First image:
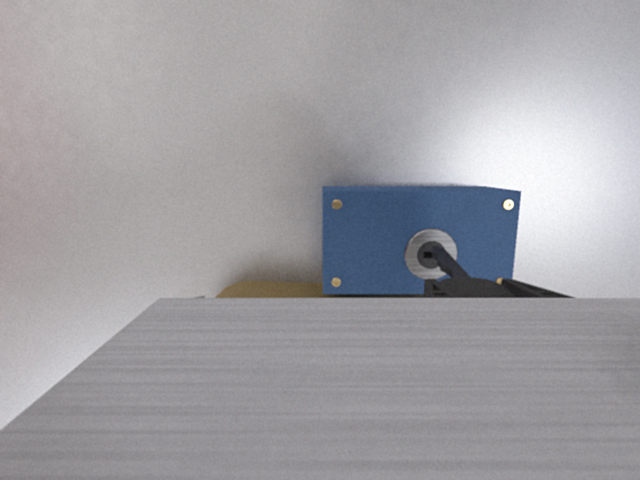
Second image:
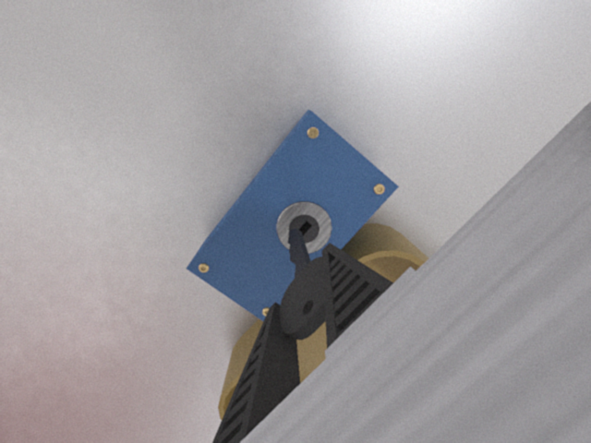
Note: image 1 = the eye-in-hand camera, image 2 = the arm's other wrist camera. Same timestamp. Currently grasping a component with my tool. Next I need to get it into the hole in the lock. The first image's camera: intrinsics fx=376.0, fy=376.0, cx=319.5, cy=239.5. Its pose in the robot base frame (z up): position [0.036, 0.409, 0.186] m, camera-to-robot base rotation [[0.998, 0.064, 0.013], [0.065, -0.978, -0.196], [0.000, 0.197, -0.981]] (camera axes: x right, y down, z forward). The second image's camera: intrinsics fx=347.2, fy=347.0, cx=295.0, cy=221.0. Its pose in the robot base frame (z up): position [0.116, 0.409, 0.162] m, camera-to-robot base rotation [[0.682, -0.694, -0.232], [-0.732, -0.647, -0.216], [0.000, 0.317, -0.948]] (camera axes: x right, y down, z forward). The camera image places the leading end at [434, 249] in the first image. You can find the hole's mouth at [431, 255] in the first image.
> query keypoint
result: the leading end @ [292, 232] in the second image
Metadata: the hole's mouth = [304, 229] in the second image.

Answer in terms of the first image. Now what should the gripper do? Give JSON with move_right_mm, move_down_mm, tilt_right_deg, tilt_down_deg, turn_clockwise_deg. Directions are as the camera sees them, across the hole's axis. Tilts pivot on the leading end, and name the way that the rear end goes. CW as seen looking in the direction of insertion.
{"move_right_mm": 1.6, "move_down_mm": 4.4, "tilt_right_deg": -1, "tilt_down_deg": -8, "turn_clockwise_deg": 0}
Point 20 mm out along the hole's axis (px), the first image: [447, 268]
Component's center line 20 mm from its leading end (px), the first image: [451, 270]
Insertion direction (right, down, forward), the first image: [0.00, -0.20, 0.98]
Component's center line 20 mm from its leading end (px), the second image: [299, 259]
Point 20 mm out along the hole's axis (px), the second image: [305, 249]
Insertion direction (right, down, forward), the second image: [0.00, -0.32, 0.95]
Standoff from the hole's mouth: 8.2 mm
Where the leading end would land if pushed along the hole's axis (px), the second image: [292, 225]
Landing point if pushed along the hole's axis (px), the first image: [428, 244]
